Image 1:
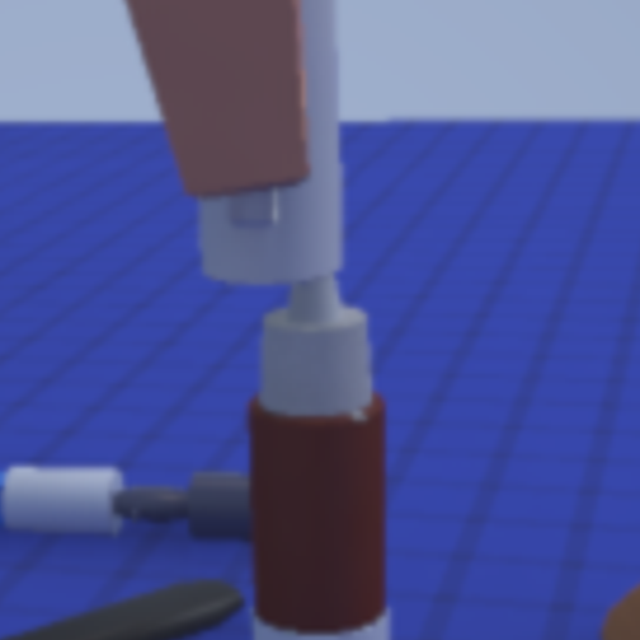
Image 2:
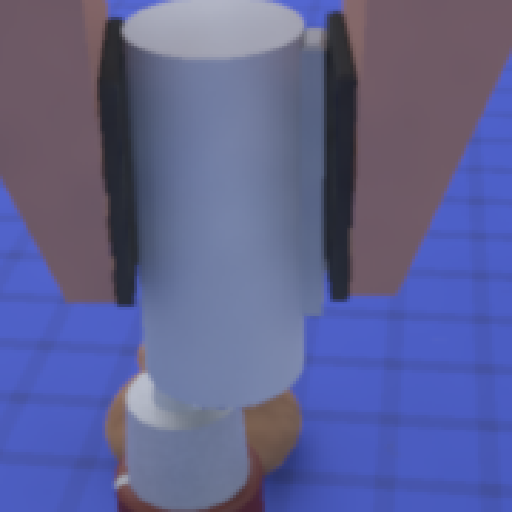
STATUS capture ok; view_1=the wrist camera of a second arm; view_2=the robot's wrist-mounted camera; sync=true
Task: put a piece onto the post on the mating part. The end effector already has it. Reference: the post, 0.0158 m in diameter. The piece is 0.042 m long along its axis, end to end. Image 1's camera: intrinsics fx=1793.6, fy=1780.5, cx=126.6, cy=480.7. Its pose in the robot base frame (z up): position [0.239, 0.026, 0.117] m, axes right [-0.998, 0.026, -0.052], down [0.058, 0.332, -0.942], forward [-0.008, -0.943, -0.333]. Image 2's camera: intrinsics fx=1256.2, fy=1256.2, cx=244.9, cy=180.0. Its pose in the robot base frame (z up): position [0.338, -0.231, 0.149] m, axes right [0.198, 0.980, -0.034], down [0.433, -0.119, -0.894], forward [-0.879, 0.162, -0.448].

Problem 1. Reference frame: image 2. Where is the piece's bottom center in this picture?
(224, 361)
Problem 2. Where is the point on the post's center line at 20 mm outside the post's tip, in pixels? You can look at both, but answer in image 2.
(169, 196)
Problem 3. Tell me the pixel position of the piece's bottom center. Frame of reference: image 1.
(272, 269)
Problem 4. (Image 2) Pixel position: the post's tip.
(179, 341)
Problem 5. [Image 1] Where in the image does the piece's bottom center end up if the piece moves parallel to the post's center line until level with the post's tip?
(272, 271)
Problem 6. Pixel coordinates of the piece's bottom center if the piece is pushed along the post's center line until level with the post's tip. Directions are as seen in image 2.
(224, 363)
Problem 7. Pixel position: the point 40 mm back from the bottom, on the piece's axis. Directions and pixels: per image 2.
(214, 45)
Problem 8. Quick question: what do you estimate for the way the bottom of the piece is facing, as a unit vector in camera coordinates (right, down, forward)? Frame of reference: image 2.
[0.02, 0.89, 0.45]
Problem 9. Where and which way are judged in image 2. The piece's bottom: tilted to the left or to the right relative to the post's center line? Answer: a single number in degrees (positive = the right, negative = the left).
-1
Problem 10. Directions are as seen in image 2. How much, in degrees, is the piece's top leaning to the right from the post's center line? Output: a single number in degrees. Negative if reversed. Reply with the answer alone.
1
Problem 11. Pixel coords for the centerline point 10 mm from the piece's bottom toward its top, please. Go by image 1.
(269, 196)
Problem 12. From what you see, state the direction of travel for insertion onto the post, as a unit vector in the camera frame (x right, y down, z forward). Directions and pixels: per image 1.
[0.05, 0.94, 0.33]
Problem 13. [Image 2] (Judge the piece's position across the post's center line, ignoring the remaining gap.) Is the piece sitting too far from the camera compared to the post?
No
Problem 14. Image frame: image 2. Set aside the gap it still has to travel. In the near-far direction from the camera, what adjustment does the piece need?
Move it farther from the camera.
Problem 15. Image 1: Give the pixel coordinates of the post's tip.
(313, 261)
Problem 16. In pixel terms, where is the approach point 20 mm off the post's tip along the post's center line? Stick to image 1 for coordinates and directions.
(310, 115)
